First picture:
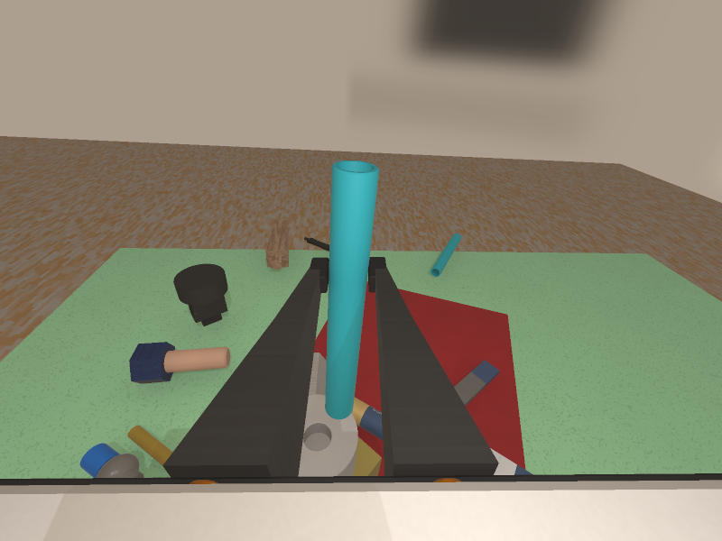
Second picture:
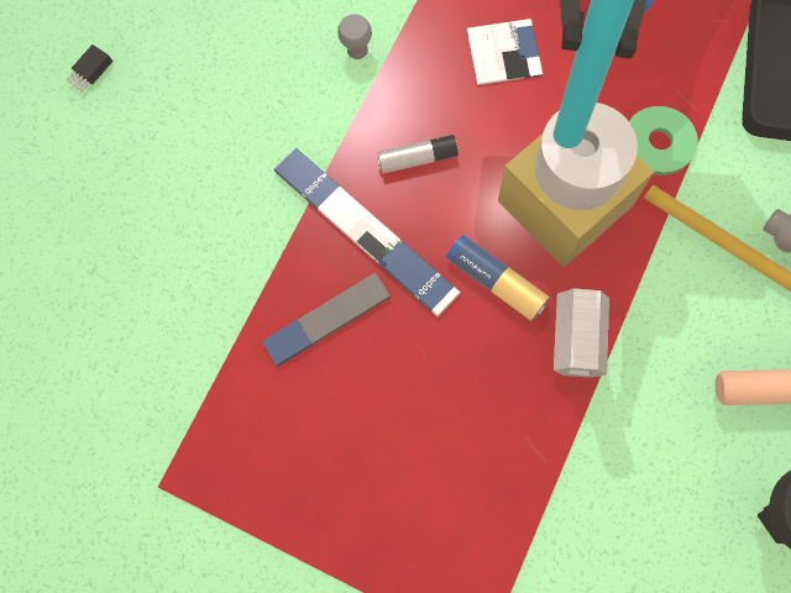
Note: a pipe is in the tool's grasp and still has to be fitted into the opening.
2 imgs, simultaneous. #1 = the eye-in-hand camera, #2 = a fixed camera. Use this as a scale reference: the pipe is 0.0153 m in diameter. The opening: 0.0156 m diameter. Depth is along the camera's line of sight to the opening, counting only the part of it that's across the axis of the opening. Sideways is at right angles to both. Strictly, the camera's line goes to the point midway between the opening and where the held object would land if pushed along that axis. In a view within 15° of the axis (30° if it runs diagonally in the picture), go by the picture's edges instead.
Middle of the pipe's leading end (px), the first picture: (339, 406)
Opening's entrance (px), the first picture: (317, 435)
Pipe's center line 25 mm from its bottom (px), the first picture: (341, 376)
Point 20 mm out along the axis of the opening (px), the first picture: (317, 415)
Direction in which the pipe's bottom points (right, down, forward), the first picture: [-0.08, 0.83, 0.55]
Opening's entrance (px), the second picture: (584, 142)
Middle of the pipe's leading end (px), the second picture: (568, 134)
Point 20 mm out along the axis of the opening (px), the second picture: (591, 125)
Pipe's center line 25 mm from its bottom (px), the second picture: (575, 111)
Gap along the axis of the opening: 19.3 mm
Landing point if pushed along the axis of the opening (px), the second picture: (562, 151)
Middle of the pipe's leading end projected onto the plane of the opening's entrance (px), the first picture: (338, 425)
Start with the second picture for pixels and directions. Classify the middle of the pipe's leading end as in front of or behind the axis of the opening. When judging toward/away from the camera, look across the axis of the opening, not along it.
In front
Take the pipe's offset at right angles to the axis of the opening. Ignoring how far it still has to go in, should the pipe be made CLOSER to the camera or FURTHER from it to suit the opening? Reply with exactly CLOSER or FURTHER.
FURTHER
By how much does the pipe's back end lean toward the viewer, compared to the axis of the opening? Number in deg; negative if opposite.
1
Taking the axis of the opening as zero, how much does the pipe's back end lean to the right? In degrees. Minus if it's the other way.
-1
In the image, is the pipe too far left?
Yes
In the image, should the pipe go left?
No
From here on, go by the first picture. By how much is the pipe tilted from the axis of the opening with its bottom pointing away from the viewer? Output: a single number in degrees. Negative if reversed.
-1
